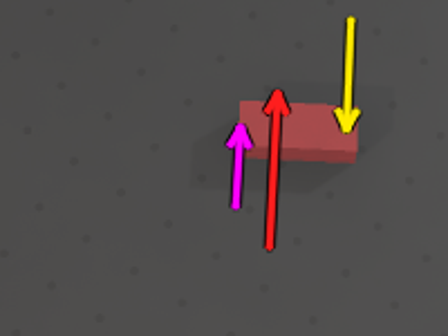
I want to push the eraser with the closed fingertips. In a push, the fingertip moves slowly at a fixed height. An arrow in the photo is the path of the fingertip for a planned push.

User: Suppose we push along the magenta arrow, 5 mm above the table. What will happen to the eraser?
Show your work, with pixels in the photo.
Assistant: The push goes from (235, 206) to (240, 127).
In the photo, it goes mostly up.
The center of mass is at (298, 132).
The push's line passes left of the center of mass.
Pushing up, left of the center of mass, turns it clockwise.
Answer: It slides, and turns clockwise by about 25° (seen from above).
